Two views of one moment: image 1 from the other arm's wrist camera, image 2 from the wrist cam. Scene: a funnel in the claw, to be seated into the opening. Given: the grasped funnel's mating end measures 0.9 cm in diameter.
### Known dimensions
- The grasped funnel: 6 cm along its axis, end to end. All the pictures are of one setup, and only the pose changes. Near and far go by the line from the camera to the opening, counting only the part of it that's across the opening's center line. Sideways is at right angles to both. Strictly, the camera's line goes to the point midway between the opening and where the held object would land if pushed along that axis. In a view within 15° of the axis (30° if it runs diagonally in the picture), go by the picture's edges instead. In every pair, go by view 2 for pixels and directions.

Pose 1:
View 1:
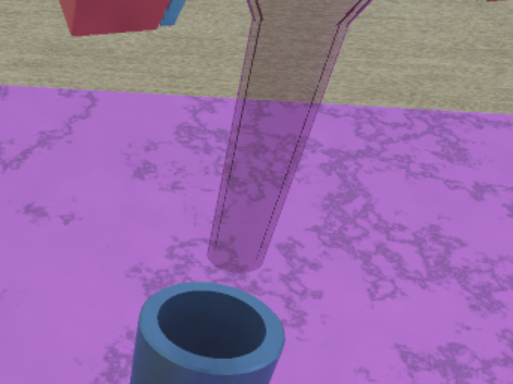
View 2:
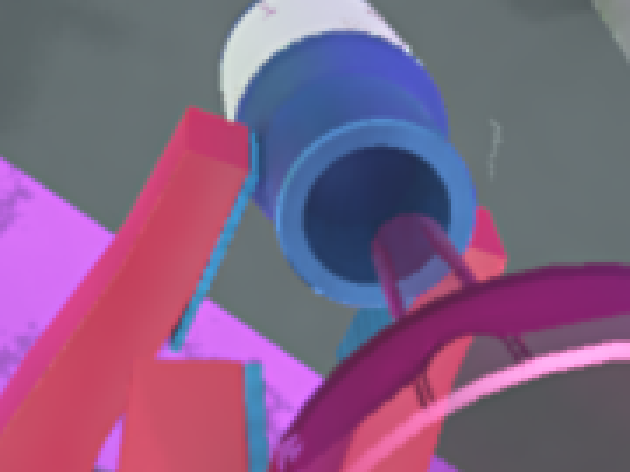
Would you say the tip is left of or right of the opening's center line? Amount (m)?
Right, 0.0015 m
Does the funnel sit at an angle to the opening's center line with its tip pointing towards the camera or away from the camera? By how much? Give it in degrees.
Towards, 0.3°
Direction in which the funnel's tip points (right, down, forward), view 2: [0.03, -0.36, 0.93]

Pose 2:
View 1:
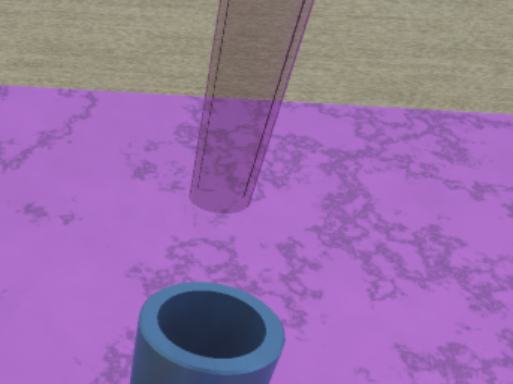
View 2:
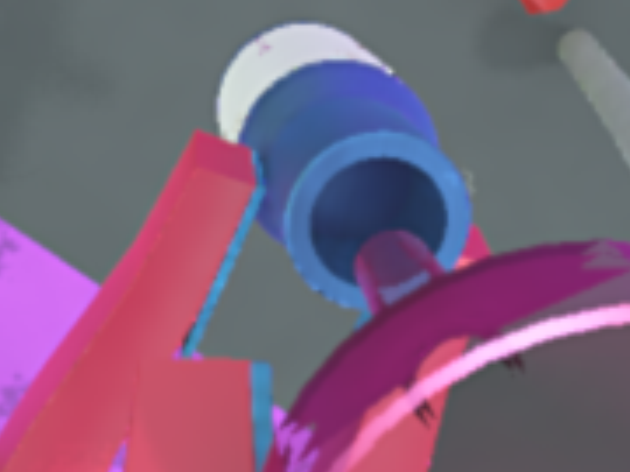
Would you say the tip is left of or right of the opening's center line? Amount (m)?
Left, 0.0023 m
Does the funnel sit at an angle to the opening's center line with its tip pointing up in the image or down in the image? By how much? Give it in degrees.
Up, 0.5°
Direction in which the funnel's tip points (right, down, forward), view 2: [0.00, -0.31, 0.95]

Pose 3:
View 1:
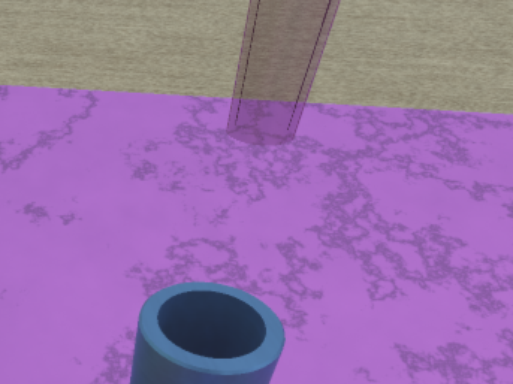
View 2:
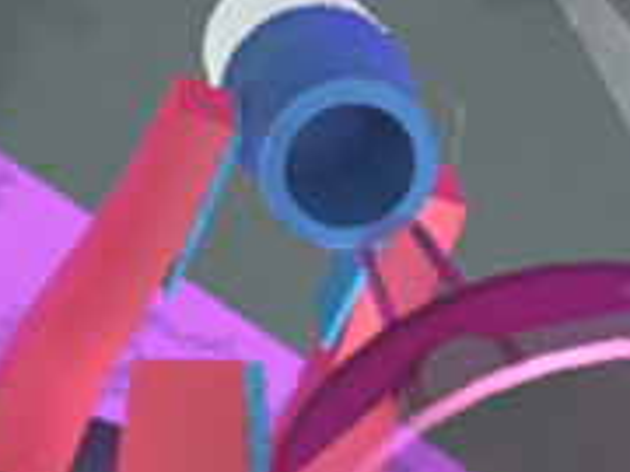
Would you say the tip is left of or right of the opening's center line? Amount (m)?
0.0000 m
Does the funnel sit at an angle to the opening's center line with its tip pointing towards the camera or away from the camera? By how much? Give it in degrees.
0.0°
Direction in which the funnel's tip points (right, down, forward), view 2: [0.00, -0.35, 0.94]

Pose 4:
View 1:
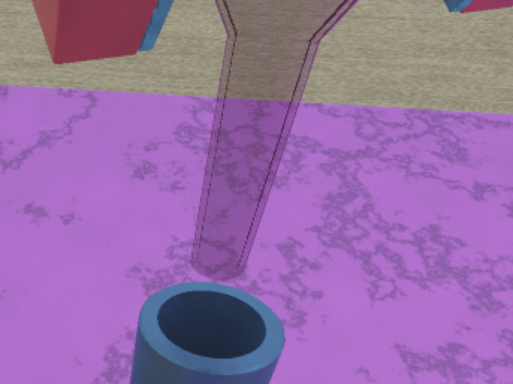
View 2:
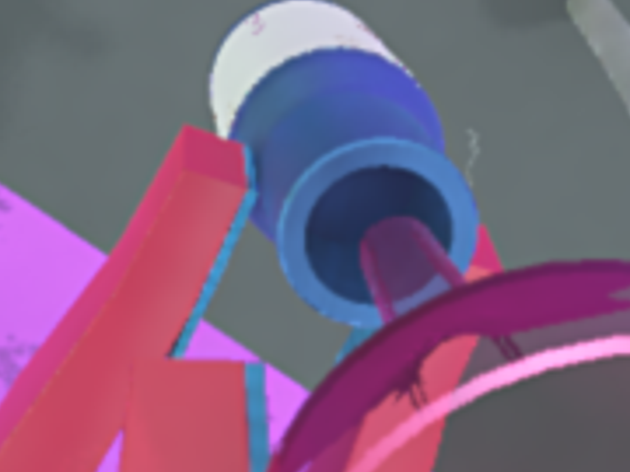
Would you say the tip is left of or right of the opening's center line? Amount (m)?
Right, 0.0009 m
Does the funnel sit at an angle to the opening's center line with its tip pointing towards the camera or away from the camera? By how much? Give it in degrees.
0.0°
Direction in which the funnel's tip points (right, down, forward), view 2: [0.00, -0.35, 0.94]

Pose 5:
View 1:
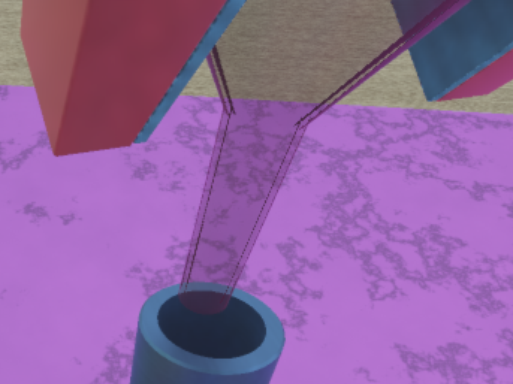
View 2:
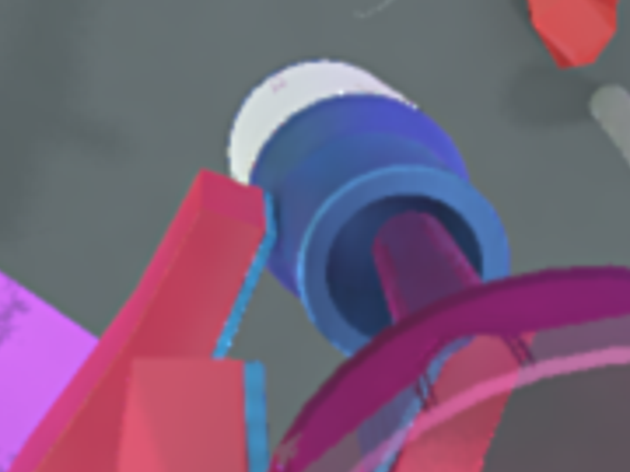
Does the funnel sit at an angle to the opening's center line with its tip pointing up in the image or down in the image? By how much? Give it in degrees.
Up, 7.0°
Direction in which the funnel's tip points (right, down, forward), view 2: [0.03, -0.36, 0.93]
